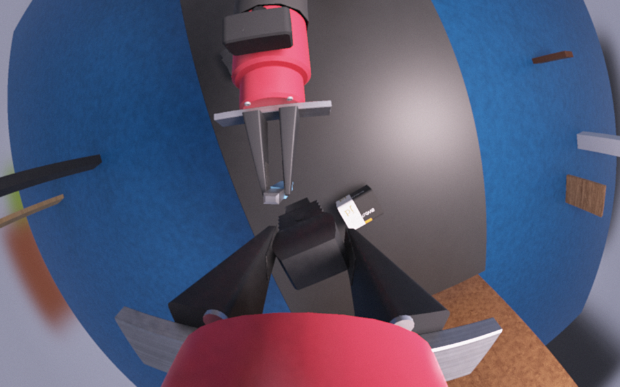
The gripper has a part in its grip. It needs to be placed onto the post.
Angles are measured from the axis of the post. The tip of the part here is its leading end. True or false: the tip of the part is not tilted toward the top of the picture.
False
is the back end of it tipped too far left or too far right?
right
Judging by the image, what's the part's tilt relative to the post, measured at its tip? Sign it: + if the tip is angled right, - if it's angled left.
-8°
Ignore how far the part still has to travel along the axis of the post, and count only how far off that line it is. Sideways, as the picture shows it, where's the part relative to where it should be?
Too far right
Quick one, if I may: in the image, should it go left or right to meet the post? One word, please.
left
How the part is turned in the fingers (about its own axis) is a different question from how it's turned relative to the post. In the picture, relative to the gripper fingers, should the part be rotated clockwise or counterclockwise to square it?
It should be rotated clockwise.
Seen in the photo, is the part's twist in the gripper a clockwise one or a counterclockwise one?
It's a counterclockwise twist.
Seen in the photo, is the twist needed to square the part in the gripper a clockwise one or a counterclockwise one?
It's a clockwise twist.
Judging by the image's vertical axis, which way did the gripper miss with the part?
Down
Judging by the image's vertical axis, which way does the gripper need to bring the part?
Up
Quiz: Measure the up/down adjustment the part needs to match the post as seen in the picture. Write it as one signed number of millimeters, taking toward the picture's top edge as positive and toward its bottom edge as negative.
+7.4 mm
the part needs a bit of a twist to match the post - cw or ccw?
cw
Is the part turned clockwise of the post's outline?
No.
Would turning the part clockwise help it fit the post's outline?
Yes.
